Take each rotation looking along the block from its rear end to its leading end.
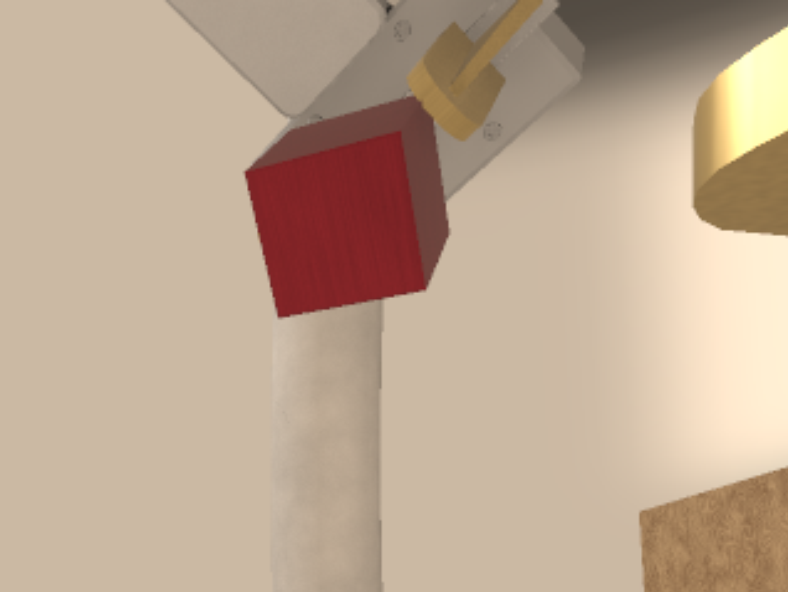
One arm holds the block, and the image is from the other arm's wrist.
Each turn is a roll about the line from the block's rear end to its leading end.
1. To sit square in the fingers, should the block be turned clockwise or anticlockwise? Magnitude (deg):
31.6 degrees clockwise
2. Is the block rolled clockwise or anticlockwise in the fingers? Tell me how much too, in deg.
31.6 degrees anticlockwise
